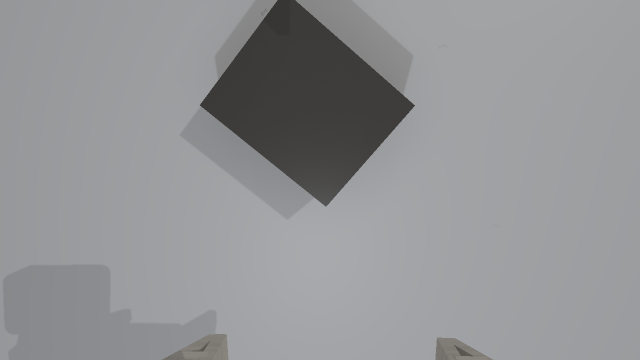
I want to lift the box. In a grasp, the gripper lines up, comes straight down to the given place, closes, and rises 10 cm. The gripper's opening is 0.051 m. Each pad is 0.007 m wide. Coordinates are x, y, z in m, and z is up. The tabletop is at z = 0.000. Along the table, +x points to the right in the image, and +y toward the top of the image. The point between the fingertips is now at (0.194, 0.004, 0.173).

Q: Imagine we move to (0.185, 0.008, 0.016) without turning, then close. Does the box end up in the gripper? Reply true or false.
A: false

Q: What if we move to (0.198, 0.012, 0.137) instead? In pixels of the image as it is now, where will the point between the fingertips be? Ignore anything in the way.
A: (342, 256)

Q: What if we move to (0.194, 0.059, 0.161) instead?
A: (332, 117)

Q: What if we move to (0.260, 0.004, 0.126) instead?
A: (517, 267)
